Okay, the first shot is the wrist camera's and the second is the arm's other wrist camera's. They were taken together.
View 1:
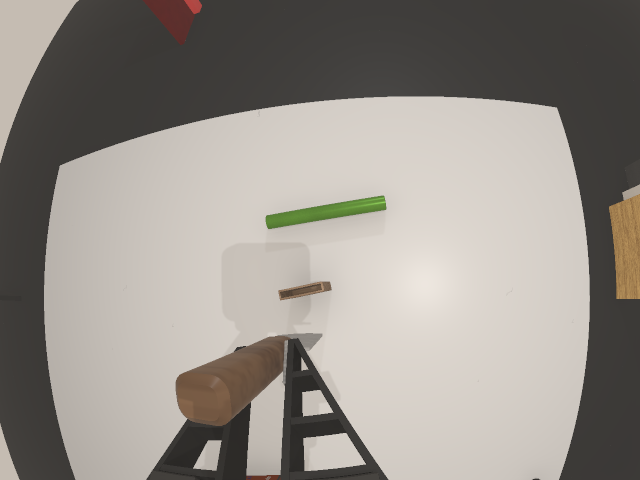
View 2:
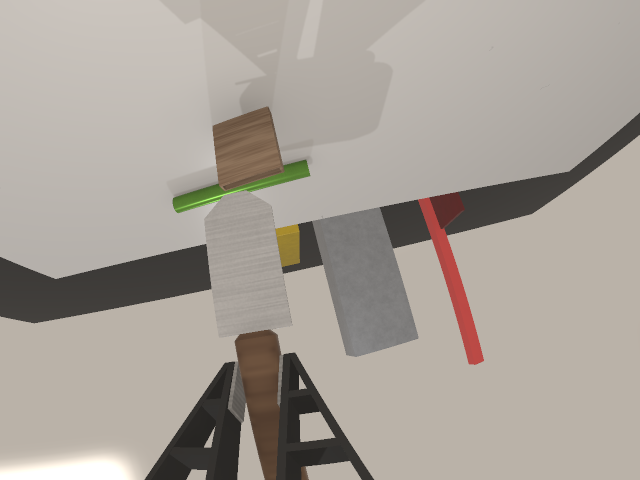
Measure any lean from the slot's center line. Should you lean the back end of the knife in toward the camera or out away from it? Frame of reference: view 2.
toward

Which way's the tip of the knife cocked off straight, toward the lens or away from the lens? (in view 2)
Toward
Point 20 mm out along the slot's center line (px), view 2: [258, 217]
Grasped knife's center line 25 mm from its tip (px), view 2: [243, 257]

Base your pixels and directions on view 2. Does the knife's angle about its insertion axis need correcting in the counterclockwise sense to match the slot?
Yes.
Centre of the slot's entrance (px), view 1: [300, 291]
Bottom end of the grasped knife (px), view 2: [235, 193]

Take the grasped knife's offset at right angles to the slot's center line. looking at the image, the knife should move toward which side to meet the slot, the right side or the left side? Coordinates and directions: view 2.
the right side

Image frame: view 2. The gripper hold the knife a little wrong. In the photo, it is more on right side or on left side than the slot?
Left side
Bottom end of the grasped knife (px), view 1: [302, 333]

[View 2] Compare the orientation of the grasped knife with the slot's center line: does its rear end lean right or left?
Left

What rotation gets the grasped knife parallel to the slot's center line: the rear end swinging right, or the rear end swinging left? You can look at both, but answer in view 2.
Right
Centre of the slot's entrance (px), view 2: [251, 179]
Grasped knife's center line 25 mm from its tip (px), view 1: [293, 340]
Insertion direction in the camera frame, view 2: [-0.24, -0.93, 0.29]

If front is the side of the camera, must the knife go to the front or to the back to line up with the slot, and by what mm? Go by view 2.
To the back, 24.8 mm.

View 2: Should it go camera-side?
No.
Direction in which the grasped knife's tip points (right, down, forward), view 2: [-0.19, -0.94, 0.27]

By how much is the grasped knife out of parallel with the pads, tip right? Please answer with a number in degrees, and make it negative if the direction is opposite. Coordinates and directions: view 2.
0

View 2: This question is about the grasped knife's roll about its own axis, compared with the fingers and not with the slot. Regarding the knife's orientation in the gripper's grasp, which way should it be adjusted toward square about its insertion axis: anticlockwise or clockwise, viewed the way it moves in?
Anticlockwise
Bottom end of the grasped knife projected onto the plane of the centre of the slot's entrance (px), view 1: [309, 329]
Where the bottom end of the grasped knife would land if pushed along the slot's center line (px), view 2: [229, 152]

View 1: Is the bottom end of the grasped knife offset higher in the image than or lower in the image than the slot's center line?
Lower

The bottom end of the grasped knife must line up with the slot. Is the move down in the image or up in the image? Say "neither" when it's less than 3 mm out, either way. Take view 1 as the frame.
Up

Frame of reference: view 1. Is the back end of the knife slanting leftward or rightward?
It slants rightward.
